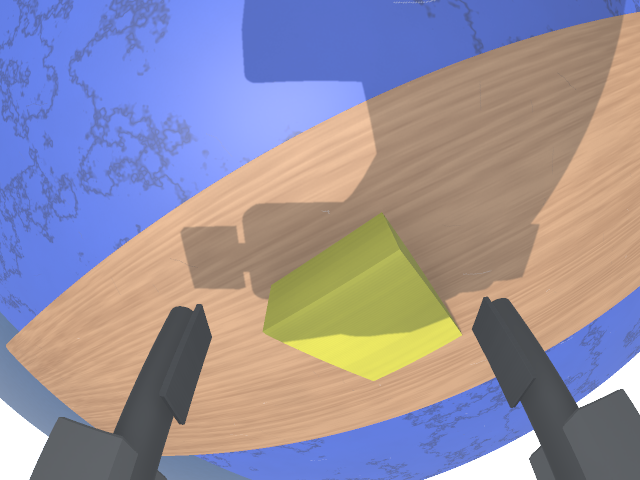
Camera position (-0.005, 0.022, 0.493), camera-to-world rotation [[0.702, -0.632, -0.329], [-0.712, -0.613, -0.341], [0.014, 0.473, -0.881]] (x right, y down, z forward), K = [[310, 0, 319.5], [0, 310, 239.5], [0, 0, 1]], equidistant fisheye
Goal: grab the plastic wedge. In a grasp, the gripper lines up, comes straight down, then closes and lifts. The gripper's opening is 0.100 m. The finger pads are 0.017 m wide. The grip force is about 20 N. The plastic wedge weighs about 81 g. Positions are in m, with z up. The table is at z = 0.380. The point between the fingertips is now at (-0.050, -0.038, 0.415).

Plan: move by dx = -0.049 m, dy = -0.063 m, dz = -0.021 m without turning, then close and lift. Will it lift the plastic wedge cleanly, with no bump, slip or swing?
No

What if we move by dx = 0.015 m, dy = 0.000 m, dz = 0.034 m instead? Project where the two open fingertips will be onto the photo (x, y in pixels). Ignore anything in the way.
(203, 379) and (552, 353)

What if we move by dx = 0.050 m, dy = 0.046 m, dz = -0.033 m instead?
(212, 112) and (477, 115)
